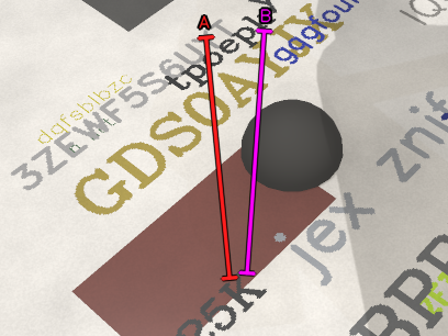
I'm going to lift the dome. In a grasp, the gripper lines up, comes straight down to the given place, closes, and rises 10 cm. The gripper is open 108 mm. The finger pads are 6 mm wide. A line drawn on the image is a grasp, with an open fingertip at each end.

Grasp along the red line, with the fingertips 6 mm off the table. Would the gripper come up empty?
Yes.
